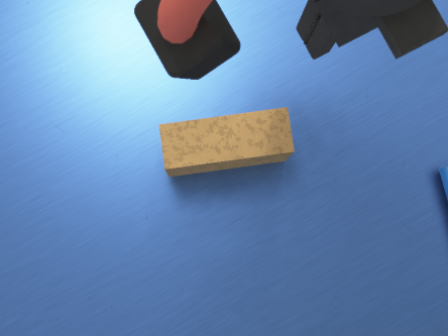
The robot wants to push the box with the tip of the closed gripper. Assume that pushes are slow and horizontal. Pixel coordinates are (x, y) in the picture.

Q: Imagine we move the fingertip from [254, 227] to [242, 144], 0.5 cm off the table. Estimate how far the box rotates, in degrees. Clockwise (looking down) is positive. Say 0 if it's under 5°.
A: -33

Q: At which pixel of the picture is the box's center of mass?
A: [225, 143]

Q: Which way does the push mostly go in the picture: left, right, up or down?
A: up
